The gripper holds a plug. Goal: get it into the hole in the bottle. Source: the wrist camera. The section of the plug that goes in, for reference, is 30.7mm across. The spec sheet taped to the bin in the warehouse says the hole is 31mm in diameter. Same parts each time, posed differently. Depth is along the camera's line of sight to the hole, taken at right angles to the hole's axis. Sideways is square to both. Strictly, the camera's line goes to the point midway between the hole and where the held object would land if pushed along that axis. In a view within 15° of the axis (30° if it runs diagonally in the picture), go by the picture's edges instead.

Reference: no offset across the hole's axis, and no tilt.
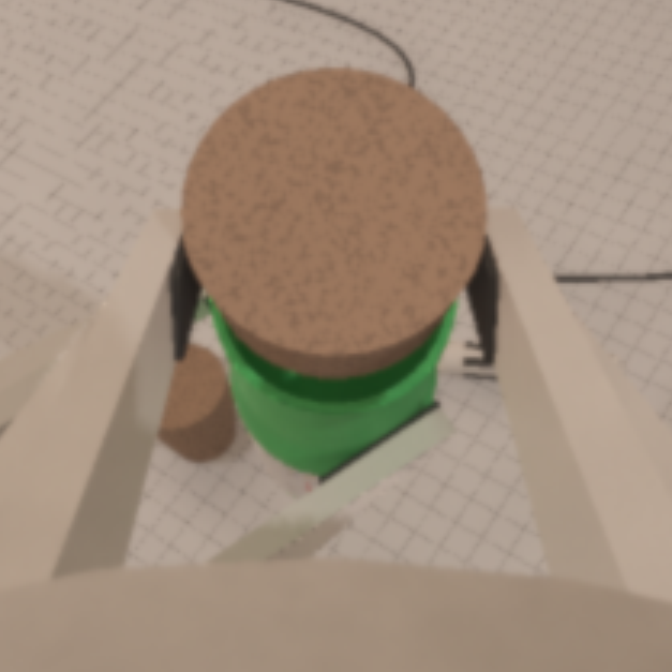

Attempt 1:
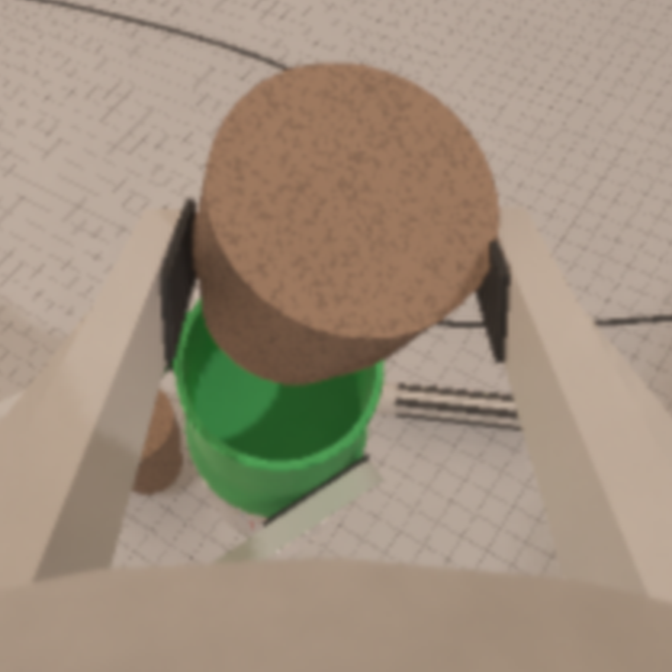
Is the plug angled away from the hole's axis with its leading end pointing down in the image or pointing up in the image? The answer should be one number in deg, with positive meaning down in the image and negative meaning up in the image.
+3.5
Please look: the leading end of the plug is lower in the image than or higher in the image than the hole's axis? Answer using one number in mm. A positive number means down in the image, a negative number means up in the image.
-2.4
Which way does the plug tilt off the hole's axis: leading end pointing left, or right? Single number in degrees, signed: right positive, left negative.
-11.2

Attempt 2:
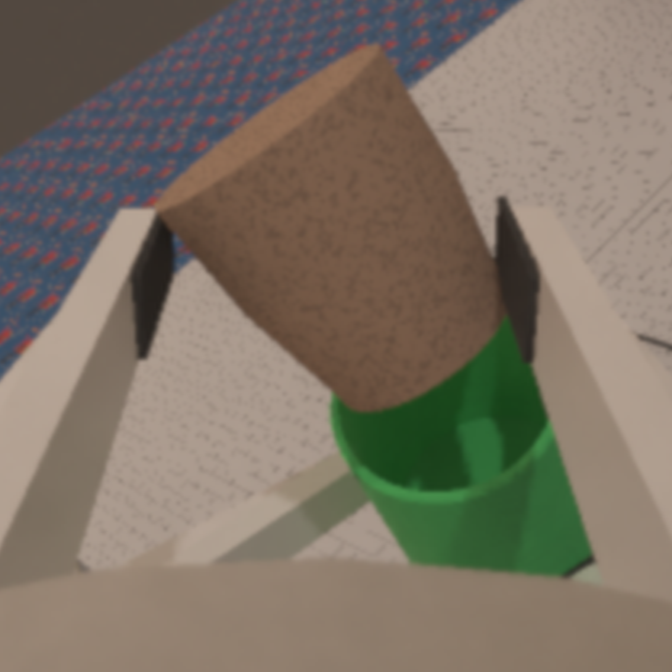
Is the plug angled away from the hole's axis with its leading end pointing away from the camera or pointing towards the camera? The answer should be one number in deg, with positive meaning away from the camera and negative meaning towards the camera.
-31.4
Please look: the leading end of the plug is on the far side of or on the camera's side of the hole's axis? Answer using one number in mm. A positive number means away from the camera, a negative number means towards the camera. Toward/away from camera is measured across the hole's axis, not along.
-6.7
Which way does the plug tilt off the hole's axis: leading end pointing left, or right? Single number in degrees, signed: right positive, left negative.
+10.5

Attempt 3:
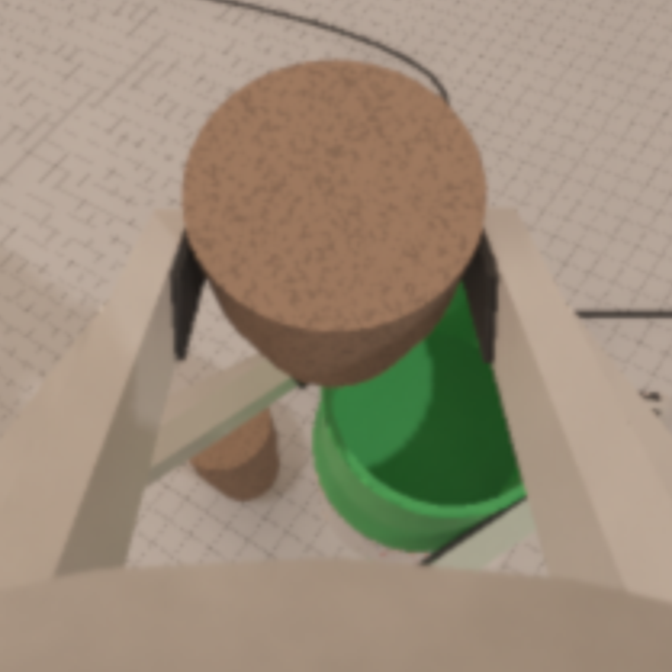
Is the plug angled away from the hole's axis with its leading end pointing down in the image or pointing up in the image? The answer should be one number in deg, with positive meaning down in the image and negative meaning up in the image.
+6.3
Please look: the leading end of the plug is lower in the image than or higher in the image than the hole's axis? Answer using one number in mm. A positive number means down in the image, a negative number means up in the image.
-11.2

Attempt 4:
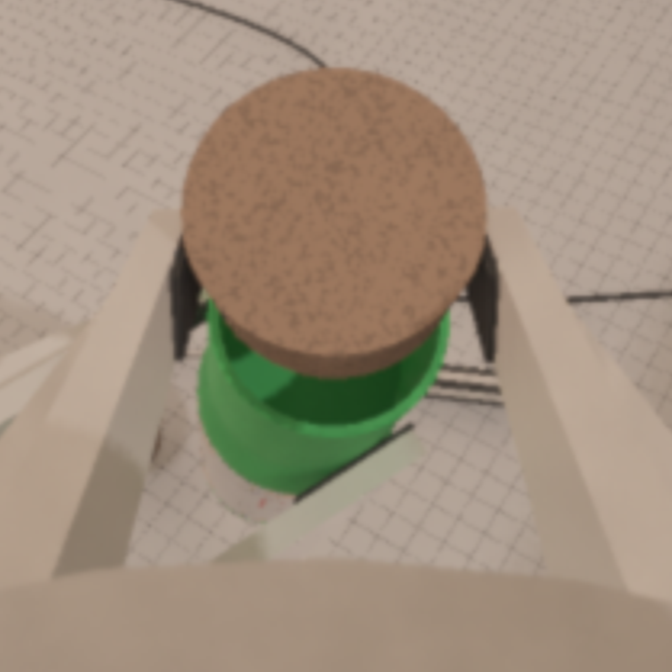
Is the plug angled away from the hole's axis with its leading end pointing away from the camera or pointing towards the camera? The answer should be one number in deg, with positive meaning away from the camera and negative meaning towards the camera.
+2.7
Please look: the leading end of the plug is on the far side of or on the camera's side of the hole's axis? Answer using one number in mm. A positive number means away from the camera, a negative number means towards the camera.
+2.2
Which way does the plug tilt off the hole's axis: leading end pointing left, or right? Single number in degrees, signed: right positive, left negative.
+5.7

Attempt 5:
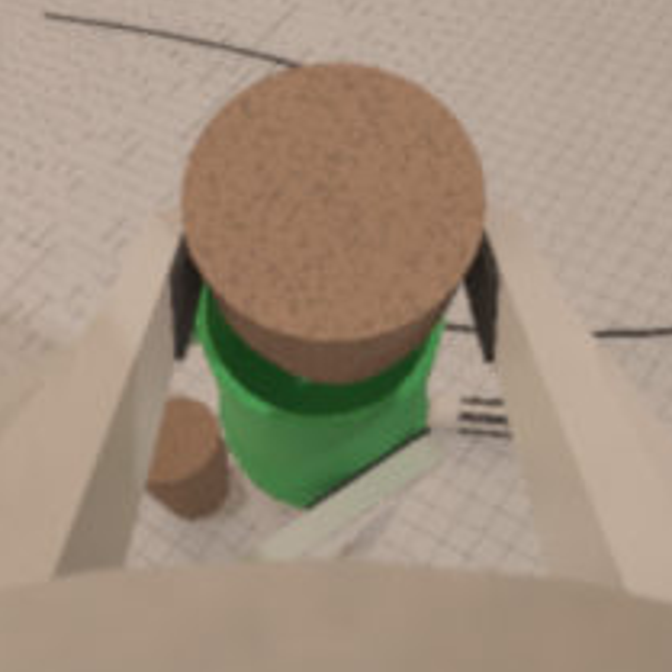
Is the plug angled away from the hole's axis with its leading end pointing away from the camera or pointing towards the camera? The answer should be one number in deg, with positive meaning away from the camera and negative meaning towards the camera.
+0.3
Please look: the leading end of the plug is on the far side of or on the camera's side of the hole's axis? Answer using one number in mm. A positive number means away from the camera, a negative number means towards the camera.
+0.9
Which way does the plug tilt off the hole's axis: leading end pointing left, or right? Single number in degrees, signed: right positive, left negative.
+0.4

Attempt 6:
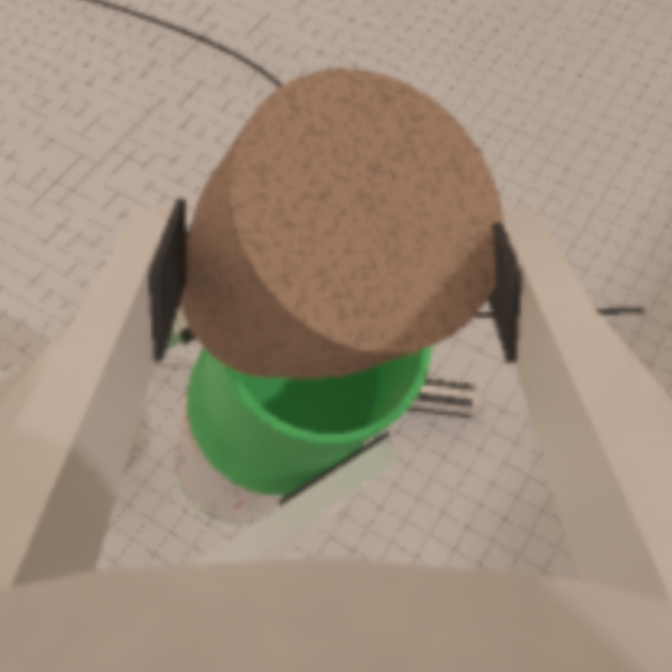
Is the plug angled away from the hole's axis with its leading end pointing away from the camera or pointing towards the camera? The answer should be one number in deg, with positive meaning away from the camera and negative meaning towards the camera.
-7.6
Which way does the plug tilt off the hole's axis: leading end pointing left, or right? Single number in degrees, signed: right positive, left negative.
-11.8

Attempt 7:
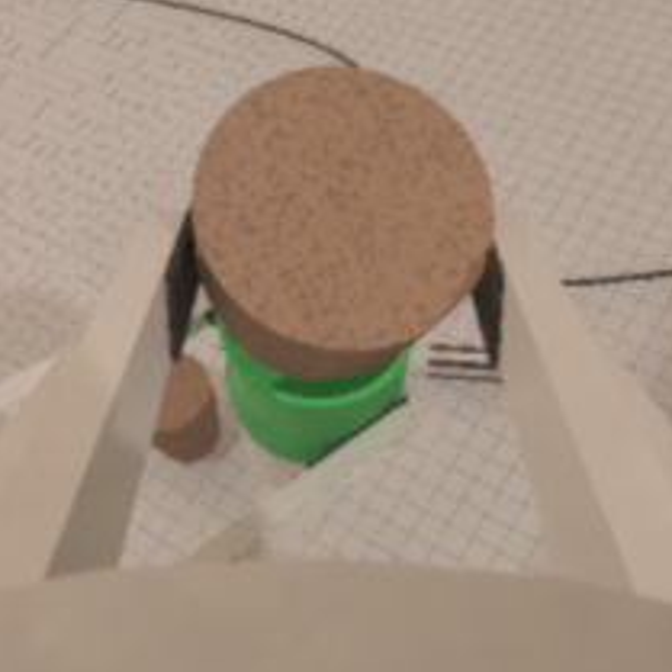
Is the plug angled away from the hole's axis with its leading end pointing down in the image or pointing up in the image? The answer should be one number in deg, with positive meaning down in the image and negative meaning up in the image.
+1.1
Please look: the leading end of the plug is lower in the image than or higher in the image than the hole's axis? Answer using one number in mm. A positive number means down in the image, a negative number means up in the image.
+6.1
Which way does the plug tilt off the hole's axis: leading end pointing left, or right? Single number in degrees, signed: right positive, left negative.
-6.7
